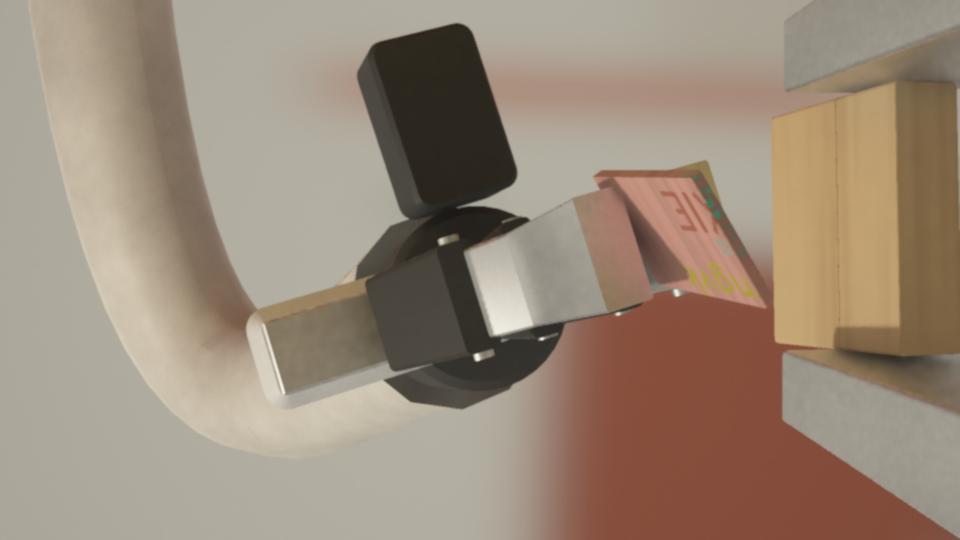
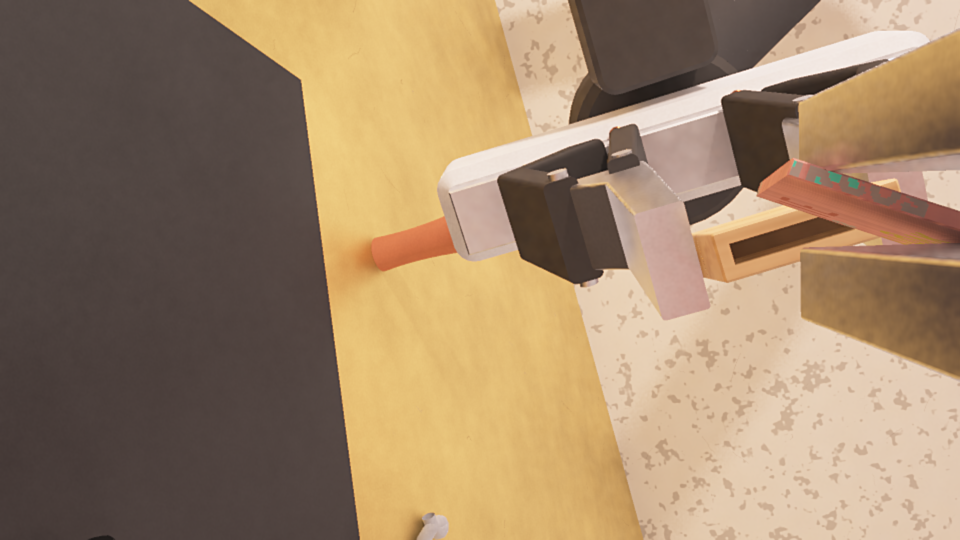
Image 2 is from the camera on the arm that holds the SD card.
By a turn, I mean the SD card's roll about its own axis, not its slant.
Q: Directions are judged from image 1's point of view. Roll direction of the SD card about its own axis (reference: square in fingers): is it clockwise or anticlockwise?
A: anticlockwise
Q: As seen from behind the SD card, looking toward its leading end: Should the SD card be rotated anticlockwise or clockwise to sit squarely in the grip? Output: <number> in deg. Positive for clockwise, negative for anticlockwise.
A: -20
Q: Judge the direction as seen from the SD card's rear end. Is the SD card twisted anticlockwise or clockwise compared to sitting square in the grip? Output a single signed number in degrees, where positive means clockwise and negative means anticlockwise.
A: 20
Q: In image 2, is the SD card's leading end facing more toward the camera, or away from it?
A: away
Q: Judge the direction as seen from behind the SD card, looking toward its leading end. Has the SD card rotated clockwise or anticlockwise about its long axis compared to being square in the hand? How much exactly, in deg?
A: 20° clockwise
